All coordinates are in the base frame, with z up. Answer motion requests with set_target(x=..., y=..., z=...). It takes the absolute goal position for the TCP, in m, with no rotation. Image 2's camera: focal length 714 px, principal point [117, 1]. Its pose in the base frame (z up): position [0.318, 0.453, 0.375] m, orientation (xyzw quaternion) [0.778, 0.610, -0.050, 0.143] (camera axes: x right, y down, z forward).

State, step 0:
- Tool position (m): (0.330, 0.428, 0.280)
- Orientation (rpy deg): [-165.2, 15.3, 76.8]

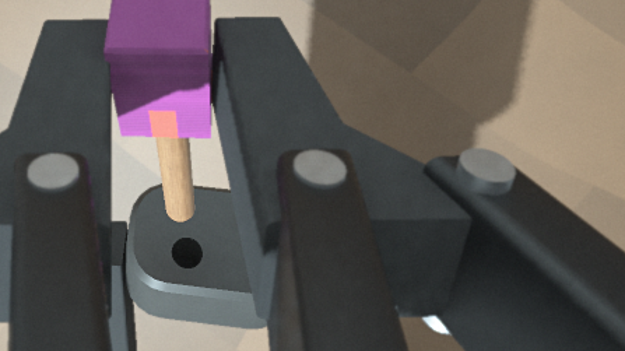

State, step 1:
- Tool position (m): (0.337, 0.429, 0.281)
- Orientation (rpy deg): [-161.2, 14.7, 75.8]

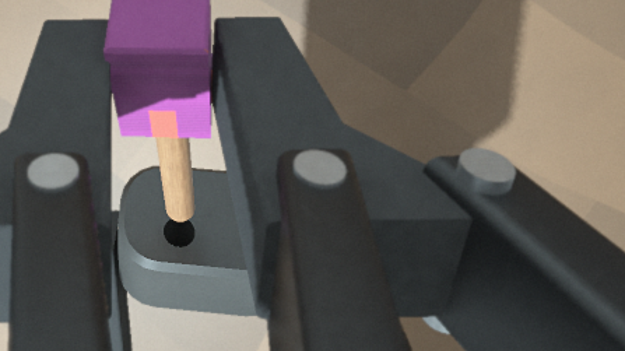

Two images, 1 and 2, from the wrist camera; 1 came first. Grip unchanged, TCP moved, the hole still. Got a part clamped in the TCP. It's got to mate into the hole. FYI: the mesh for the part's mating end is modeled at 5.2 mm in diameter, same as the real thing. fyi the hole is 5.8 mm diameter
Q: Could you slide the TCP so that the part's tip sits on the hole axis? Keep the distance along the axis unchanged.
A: set_target(x=0.338, y=0.429, z=0.282)
